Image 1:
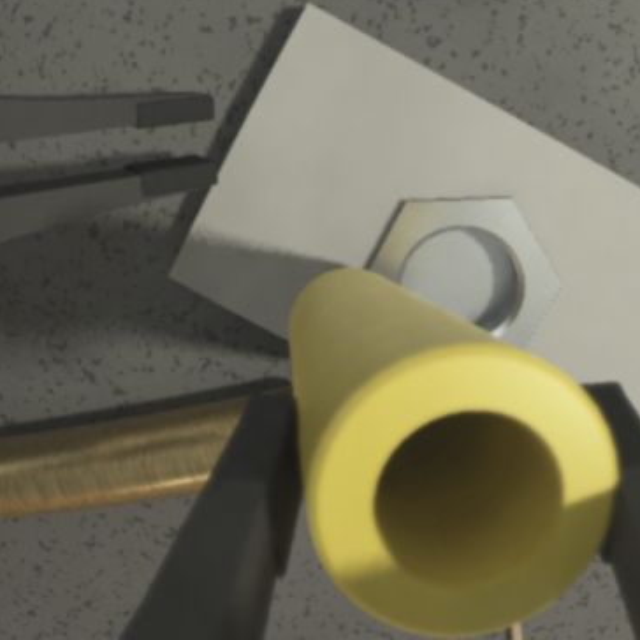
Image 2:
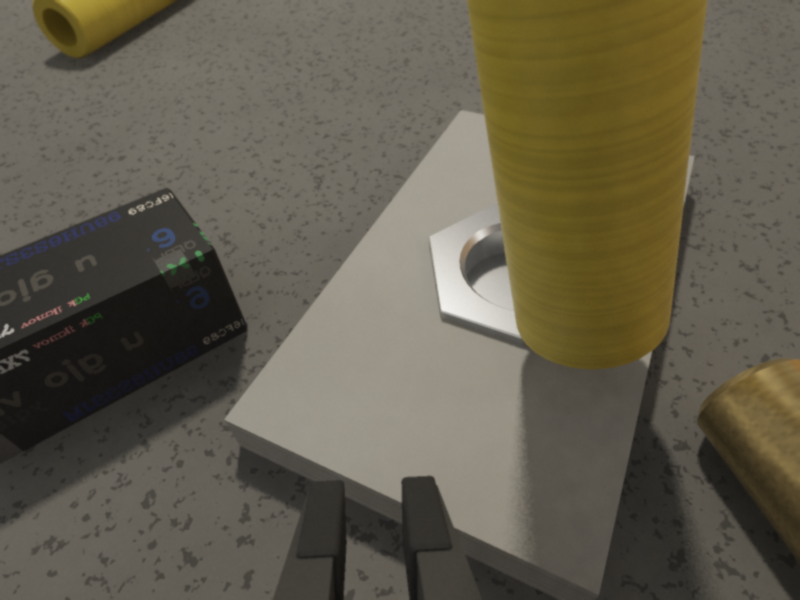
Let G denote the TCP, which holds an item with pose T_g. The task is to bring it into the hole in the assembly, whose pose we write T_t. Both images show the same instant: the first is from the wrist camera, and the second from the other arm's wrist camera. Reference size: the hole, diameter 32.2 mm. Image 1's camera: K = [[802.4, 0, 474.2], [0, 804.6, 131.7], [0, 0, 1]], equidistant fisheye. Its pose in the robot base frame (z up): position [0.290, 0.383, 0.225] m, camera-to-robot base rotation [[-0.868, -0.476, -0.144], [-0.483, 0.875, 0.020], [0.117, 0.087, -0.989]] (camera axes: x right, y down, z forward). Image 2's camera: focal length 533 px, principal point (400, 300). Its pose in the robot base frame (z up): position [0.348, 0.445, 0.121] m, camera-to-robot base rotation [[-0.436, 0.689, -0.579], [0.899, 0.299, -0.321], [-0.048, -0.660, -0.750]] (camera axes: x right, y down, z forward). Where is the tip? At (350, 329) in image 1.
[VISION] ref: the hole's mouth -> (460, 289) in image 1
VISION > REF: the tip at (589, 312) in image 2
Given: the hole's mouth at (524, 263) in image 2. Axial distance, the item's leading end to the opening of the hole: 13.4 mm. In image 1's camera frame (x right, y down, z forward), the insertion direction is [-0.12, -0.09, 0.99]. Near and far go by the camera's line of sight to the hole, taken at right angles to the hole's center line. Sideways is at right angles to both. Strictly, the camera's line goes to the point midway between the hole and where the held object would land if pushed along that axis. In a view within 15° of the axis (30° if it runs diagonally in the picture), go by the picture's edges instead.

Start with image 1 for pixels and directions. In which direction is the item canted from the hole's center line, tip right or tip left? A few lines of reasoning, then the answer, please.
Tip at (350, 329)
50 mm back along its center line: (373, 363)
If it were straight, that would be at (342, 411)
The difference has a component of 36.6 px right
At about 5.1 px/mm, that's 36.6 / 5.1 = 7.2 mm
Its back end leans asin(7.2 / 50) = 8° that way, so its tip points left
Answer: Left
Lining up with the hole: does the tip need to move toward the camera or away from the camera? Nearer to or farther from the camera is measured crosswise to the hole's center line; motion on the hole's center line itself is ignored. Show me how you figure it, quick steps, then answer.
Image 1: tip at (350, 329), hole at (460, 289)
Image 2: tip at (589, 312), hole at (524, 263)
Let g be the gap along the axis, d the offset away from image 1's camera, and s the offset to the right in image 1
s ≈ -30.1 mm
In image 1 it looks 0.5 mm out along the axis: 0.29 g + 0.93 d + 0.22 s = 0.5
In image 2 it looks -8.5 mm out along the axis: 0.72 g + 0.28 d + 0.63 s = -8.5
Solving: g = 13.1 mm, d = 3.6 mm
Answer: Toward
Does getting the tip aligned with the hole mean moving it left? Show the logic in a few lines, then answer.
Tip at (350, 329), hole at (460, 289)
Gap along the axis ≈ 13.4 mm
Pushed straight in, it lands at (352, 313)
Its miss has a component of 111.2 px left
Scale that way ≈ 3.69 px/mm
Offset = 111.2 / 3.69 = 30.1 mm
Answer: No
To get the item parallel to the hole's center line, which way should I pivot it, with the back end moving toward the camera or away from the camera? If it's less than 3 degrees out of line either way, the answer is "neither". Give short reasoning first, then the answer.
If it were straight, the item would be seen about 19° from end-on
It's seen about 9° from end-on
Its back end leans 19 - 9 = 10° toward the camera, so its tip points away from the camera
Answer: Away
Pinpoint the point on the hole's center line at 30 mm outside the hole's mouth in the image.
(473, 324)
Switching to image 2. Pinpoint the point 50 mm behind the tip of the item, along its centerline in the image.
(583, 89)
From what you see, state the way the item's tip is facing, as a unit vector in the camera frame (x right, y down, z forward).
[0.25, 0.72, 0.65]
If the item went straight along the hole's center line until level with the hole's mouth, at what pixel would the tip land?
(576, 348)
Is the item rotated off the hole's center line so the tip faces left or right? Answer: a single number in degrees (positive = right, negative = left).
13
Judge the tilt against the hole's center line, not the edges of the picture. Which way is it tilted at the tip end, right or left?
right
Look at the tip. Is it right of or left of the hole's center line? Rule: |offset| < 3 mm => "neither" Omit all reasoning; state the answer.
Right
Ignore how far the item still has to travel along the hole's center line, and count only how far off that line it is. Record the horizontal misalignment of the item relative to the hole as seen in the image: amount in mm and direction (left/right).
17.6 mm right
